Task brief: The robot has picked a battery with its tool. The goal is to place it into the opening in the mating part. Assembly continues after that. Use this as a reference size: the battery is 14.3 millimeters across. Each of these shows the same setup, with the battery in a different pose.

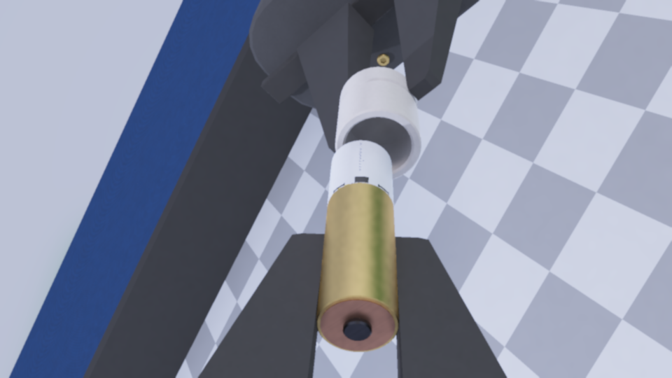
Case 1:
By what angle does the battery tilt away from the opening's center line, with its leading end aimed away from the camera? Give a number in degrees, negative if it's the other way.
0
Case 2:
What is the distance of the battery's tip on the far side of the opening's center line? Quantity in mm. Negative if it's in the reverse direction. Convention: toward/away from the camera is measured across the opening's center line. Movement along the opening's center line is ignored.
4.5
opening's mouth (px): (378, 147)

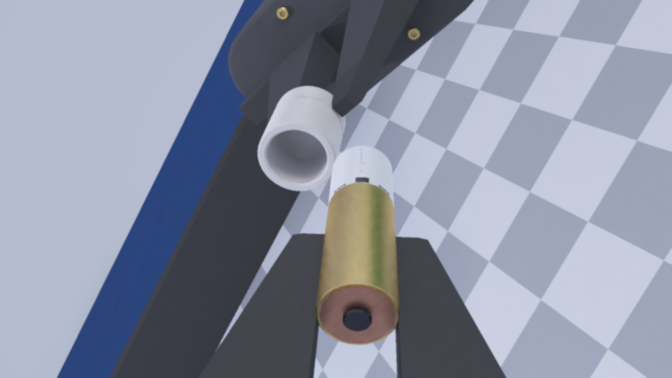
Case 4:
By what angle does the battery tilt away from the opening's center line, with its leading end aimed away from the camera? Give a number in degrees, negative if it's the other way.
3
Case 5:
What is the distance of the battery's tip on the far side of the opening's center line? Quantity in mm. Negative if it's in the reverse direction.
-5.5
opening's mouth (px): (296, 158)

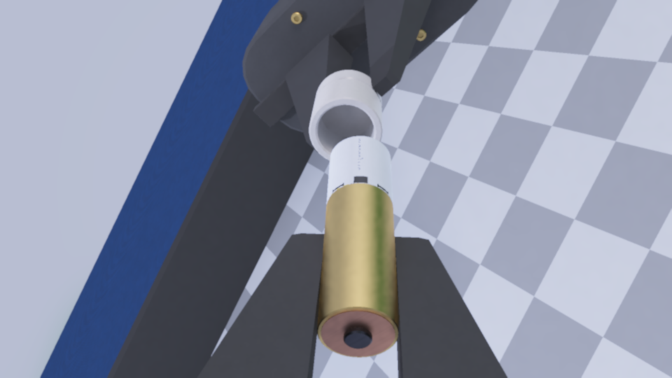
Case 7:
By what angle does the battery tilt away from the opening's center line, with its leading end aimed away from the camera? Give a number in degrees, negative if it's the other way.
-10
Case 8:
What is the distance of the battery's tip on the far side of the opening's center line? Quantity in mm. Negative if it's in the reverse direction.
-4.4
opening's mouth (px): (345, 132)

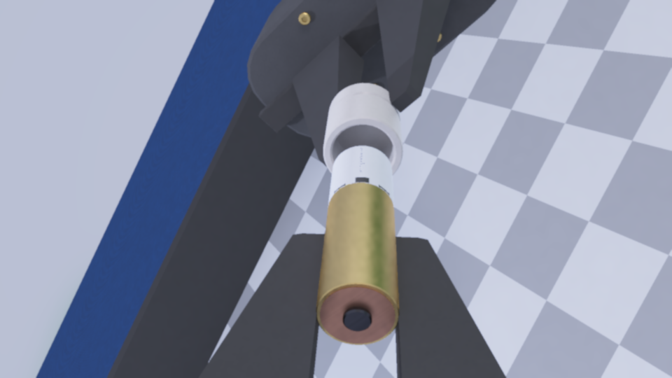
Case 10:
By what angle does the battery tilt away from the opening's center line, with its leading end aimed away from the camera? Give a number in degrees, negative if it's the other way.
0
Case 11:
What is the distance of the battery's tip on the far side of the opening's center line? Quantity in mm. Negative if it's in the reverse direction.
0.0
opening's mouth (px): (362, 153)

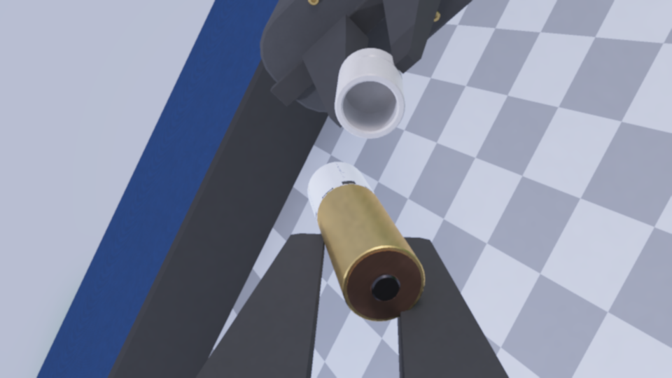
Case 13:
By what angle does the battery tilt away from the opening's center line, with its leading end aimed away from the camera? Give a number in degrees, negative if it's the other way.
13
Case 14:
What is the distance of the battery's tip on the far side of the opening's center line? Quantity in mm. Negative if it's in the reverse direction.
6.7
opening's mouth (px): (369, 107)

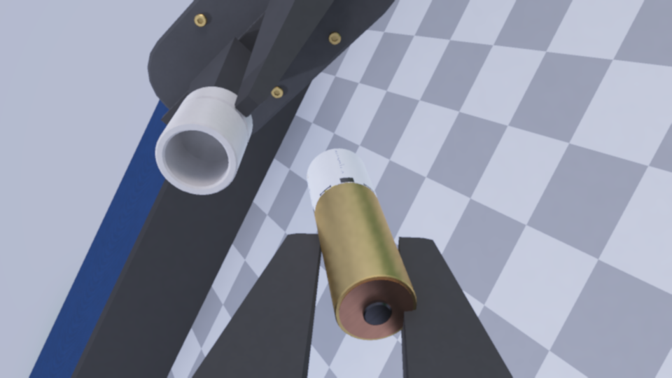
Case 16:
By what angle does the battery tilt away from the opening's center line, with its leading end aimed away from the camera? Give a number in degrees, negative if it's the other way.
5
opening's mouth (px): (196, 160)

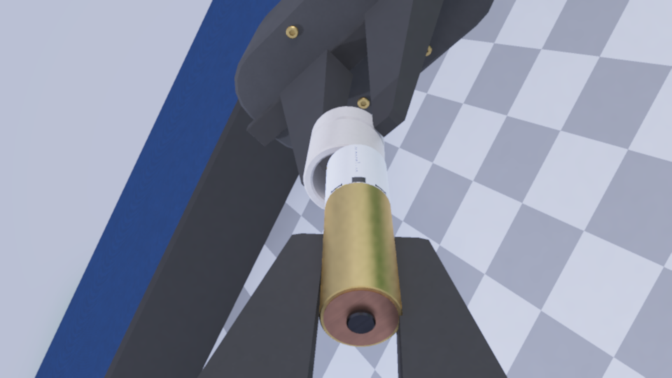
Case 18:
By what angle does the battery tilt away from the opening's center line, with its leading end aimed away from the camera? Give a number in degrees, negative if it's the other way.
-1
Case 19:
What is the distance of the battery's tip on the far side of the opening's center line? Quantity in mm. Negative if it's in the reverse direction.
-4.6
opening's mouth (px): (344, 181)

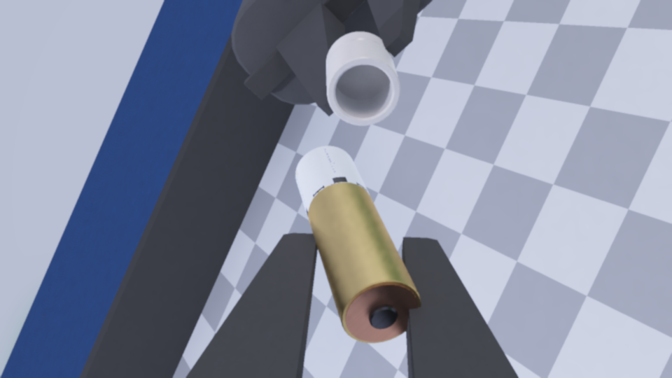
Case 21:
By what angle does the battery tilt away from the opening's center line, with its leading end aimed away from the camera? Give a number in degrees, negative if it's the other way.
-1
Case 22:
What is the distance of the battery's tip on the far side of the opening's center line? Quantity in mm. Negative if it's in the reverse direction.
7.0
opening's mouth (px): (363, 92)
